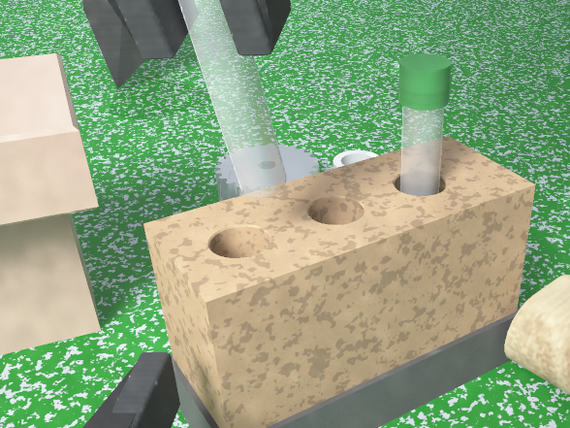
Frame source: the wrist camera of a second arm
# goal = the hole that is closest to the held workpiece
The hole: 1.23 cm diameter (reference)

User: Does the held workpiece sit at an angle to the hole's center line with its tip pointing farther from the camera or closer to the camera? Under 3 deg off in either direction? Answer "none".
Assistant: Farther
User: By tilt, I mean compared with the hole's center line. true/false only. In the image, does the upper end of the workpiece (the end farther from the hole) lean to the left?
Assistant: true
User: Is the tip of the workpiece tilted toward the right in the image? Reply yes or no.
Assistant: yes
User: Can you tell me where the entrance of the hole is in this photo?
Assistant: [239, 240]
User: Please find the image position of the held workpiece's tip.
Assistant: [264, 185]
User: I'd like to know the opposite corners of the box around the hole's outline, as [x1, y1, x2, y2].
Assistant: [209, 225, 269, 257]
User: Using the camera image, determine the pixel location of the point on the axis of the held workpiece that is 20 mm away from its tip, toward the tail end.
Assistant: [237, 94]
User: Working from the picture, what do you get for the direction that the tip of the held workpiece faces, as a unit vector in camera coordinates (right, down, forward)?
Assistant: [0.12, 0.72, 0.69]
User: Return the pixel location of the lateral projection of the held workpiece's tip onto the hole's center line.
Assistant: [232, 186]
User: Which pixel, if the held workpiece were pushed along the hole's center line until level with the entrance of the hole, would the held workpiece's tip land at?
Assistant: [270, 240]
